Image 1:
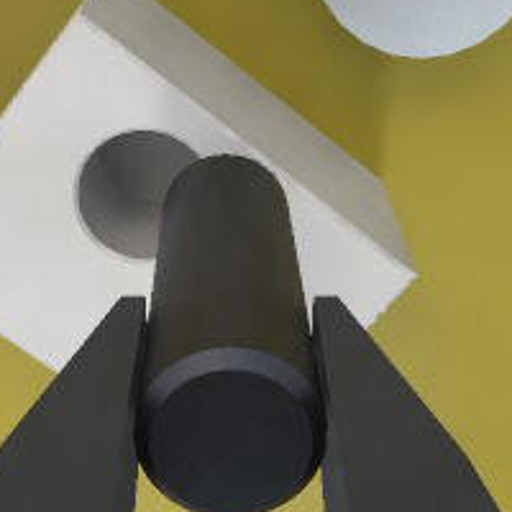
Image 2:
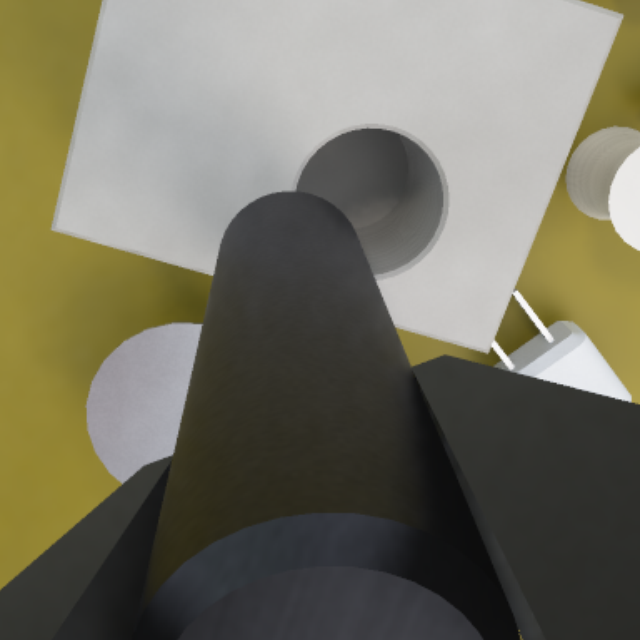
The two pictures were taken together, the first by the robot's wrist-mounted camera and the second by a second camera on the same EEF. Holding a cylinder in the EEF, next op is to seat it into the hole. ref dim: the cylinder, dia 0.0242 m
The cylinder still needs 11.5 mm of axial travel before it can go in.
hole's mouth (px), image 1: (144,197)
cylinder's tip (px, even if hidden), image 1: (225,212)
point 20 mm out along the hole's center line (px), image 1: (138,231)
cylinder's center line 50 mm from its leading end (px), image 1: (228,312)
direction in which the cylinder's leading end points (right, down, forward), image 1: [-0.01, -0.40, 0.92]
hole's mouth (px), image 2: (369,204)
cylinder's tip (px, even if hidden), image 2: (289,258)
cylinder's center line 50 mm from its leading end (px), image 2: (300,389)
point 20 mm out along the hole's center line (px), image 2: (385,230)
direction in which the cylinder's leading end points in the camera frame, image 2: [-0.01, -0.30, 0.95]
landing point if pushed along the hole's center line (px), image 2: (288,241)
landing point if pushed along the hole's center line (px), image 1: (225,193)
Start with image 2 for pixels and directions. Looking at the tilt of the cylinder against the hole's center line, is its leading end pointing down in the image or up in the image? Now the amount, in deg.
up, 1.2 deg
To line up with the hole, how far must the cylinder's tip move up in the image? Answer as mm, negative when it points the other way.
+7
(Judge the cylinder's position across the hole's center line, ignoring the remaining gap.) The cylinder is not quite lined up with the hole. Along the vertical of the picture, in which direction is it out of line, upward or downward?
Downward
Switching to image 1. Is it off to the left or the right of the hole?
right
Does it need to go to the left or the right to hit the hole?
left
